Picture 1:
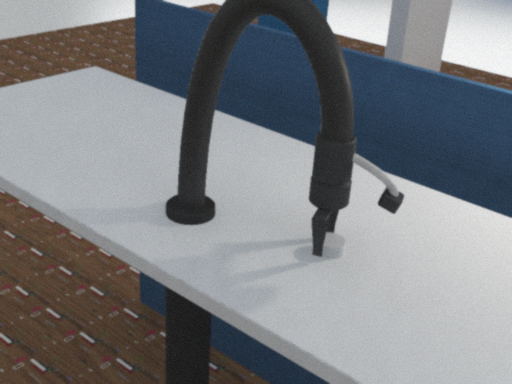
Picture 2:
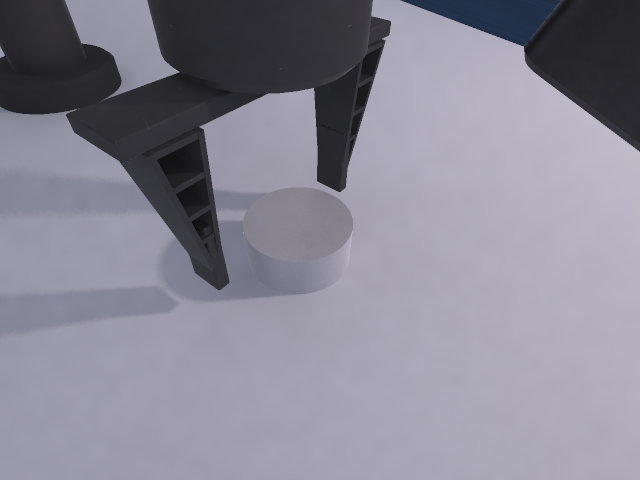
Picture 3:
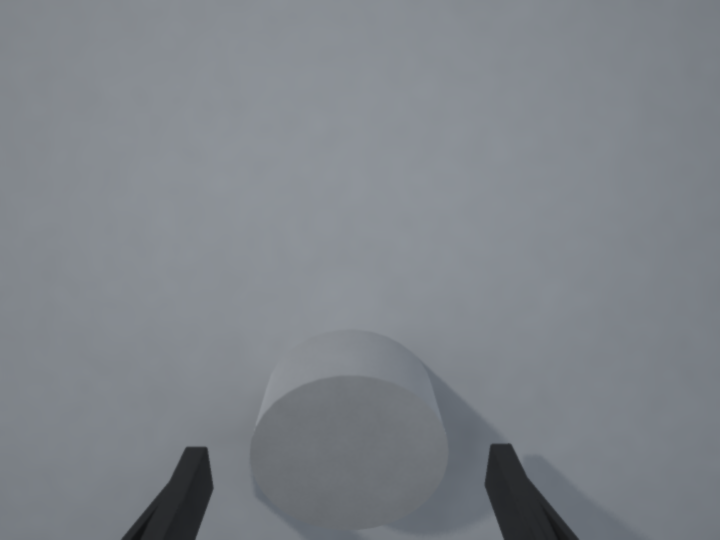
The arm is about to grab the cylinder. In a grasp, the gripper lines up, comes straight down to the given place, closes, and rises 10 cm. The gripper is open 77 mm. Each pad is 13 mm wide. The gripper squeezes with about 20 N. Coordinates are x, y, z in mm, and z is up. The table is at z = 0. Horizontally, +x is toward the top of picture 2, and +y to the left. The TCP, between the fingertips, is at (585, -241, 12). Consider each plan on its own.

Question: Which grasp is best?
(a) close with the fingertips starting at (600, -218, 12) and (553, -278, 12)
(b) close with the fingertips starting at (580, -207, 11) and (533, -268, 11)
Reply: (a)

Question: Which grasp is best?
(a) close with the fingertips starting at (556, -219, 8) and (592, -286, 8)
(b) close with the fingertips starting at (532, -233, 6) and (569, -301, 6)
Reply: (a)

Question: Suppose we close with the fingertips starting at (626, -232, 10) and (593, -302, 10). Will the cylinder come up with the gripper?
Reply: No.

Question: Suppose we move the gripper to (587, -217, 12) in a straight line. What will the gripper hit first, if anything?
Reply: Nothing

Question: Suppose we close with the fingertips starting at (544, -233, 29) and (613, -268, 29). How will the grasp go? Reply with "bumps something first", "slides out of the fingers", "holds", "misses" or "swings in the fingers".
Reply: misses

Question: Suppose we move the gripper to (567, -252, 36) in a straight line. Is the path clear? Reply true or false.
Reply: true

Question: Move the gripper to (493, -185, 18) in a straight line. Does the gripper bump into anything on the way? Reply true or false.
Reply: true

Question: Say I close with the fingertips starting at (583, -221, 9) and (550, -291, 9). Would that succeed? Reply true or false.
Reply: true

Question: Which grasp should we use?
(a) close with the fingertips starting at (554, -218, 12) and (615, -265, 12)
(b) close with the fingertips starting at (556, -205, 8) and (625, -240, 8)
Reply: (a)
